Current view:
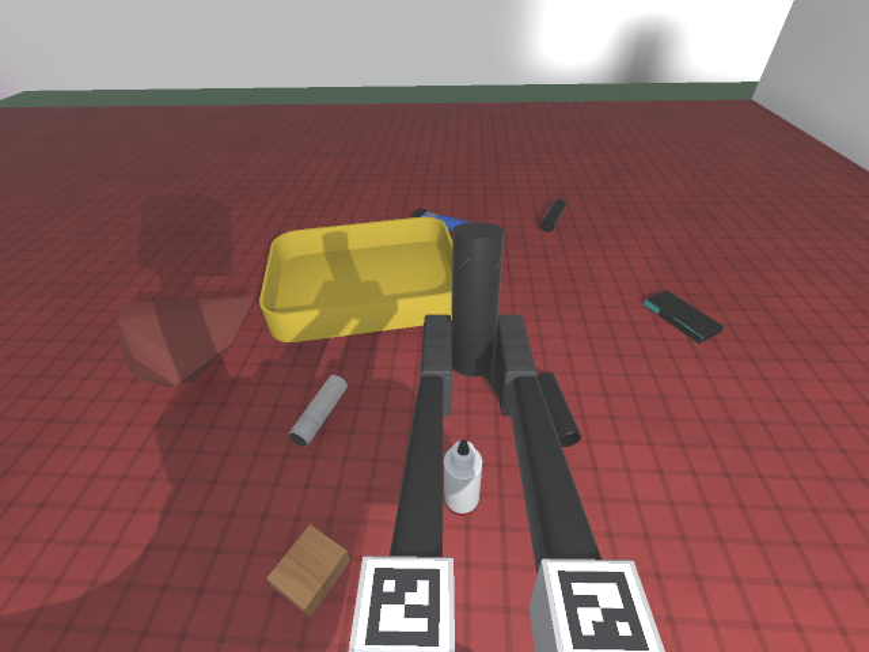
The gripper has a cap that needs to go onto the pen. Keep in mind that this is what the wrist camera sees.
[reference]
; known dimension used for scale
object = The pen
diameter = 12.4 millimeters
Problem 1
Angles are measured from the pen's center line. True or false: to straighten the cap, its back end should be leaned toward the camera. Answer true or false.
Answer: true

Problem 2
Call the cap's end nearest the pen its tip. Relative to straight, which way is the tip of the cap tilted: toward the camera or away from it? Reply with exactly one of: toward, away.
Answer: toward

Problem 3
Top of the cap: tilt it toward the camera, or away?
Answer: Toward

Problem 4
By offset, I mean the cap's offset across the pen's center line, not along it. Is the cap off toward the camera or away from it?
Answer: toward

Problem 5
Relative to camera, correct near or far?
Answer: Far

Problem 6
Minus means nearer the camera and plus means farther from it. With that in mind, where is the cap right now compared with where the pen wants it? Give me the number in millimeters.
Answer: -11 mm

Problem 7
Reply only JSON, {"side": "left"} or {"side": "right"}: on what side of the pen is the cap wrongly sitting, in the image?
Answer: {"side": "right"}

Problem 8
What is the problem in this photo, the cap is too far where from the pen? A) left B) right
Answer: B

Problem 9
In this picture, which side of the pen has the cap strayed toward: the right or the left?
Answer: It has strayed toward the right.
